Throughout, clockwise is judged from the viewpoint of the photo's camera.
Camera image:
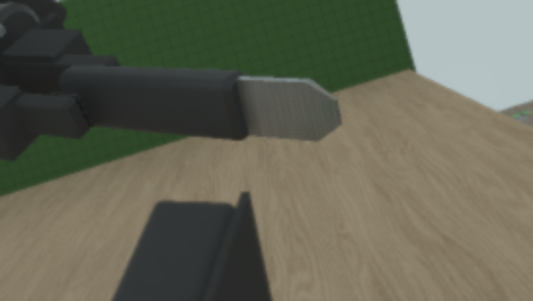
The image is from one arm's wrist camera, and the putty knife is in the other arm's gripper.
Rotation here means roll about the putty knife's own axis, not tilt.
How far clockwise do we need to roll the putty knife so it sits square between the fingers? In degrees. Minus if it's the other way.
-15
